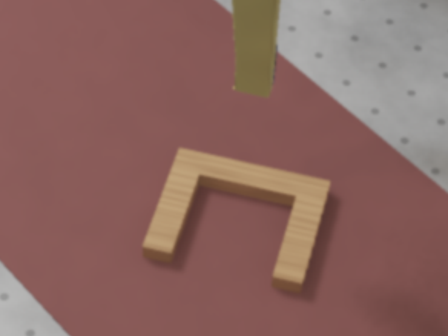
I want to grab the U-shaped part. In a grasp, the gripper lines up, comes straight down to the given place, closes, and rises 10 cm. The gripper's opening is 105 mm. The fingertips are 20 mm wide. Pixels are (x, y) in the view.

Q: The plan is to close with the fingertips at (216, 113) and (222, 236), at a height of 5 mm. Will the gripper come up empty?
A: No.
